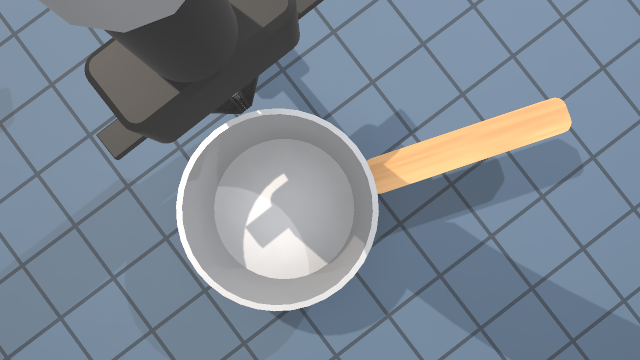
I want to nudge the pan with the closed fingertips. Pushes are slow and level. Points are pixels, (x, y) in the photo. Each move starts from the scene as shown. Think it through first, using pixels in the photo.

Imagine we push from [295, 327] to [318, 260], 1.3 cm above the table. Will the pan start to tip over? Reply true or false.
Center of mass: [294, 204]
The push is 1.3 cm up, and the edge of the base is 4.9 cm past the center of mass.
Tipping takes table friction over about 3.8, and most tables have less.
Answer: false

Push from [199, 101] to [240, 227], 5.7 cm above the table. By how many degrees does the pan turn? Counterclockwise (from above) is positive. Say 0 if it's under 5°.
Center of mass: [294, 204]
Looking along the push, its line passes 3.4 cm right of the center of mass.
Pushing on the right turns it counterclockwise.
Answer: 29

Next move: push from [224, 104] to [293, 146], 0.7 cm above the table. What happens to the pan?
Center of mass: [294, 204]
Looking along the push, its line passes 3.3 cm left of the center of mass.
Pushing on the left turns it clockwise.
Answer: It slides, and turns clockwise by about 10° (seen from above).
